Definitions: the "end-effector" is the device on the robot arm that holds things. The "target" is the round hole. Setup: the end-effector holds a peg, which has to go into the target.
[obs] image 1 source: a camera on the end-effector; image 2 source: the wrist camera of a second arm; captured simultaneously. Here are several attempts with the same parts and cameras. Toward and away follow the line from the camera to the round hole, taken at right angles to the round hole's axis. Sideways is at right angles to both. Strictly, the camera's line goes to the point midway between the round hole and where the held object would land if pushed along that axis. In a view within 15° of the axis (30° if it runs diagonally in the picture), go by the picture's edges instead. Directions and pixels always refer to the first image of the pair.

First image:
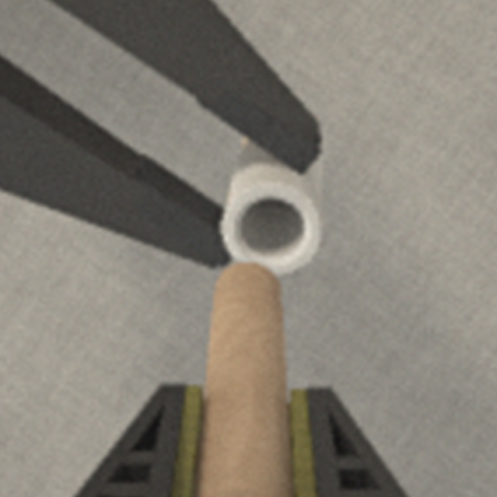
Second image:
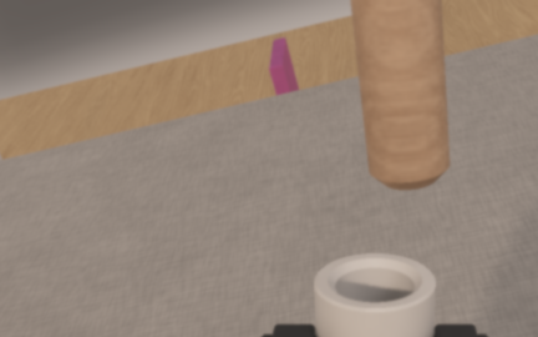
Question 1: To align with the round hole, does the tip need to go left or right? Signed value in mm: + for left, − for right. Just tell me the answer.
-3.1
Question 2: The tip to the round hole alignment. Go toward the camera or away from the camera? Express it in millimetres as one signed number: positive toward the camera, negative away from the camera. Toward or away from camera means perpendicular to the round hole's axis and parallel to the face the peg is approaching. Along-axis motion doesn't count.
4.3
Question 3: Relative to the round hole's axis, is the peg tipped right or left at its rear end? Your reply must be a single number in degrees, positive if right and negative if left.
3
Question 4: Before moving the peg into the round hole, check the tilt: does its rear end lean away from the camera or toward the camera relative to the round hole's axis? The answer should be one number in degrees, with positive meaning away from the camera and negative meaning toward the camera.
-5

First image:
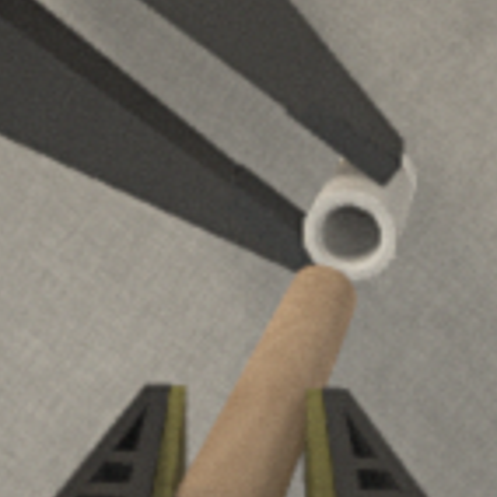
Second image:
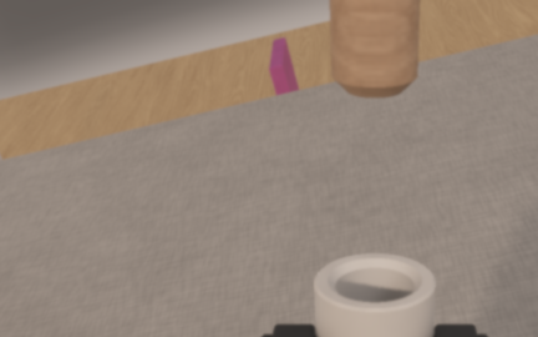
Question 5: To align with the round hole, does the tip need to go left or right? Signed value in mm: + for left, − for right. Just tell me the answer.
-0.1
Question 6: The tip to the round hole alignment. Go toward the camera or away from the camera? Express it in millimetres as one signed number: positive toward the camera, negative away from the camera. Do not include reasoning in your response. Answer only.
-0.1
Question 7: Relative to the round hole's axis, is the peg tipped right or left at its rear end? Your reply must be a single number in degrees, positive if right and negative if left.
0
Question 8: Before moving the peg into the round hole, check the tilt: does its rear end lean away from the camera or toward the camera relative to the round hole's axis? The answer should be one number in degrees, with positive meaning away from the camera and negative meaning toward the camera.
0
